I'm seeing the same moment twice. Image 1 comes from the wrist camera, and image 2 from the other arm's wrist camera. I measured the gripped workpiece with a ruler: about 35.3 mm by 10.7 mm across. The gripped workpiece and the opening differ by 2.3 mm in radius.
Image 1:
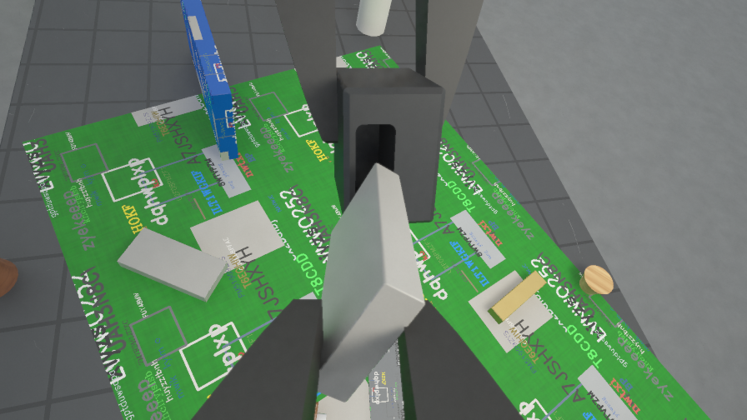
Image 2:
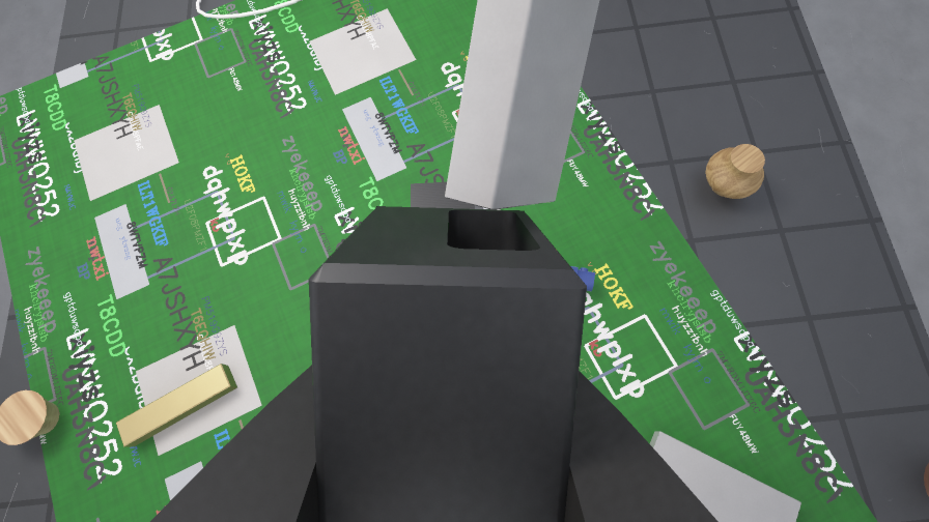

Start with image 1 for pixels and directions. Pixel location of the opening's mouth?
(374, 174)
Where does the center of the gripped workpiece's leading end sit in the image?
(364, 205)
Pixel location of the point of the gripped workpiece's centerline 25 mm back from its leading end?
(364, 235)
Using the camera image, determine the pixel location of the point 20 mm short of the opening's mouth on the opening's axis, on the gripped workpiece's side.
(383, 194)
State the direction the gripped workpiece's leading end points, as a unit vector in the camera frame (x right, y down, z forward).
[-0.02, -0.43, 0.90]
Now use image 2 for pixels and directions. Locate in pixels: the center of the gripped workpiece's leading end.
(505, 199)
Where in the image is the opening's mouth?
(487, 226)
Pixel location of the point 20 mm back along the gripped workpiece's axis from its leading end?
(524, 104)
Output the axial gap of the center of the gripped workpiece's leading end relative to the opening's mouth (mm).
3.8
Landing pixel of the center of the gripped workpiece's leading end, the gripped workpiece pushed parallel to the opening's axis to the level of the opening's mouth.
(505, 217)
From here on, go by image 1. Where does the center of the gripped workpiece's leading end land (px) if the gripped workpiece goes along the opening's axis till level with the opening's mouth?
(362, 201)
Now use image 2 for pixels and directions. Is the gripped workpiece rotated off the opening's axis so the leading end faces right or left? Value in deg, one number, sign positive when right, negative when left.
-8.1
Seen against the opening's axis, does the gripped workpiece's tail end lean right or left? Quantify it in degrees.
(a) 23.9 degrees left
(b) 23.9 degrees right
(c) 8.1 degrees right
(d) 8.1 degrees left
c
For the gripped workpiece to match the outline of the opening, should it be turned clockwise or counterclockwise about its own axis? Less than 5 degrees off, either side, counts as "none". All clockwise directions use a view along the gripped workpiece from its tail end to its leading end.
Counterclockwise
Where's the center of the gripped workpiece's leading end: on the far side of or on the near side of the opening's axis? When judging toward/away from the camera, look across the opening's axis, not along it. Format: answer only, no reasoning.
Far side
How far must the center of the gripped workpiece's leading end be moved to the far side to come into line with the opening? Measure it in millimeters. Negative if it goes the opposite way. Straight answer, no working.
-11.7
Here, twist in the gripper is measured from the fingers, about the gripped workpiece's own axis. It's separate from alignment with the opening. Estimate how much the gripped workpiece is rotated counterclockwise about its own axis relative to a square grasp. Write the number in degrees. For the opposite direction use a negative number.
-29.9
